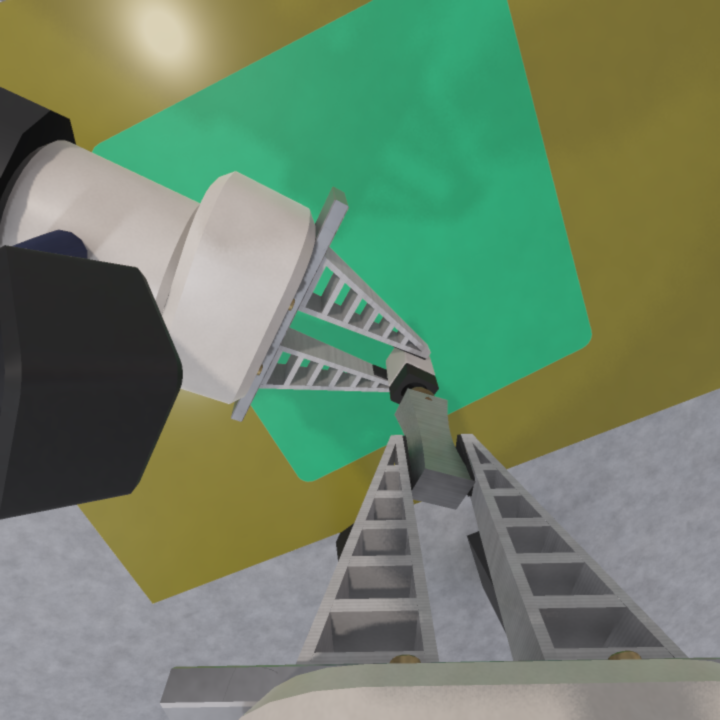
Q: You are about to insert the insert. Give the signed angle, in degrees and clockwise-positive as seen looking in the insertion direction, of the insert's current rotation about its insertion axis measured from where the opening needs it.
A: -8°
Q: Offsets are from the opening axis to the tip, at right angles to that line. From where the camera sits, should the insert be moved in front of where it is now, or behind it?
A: behind
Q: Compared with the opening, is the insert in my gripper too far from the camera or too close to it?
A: It's too close to the camera.
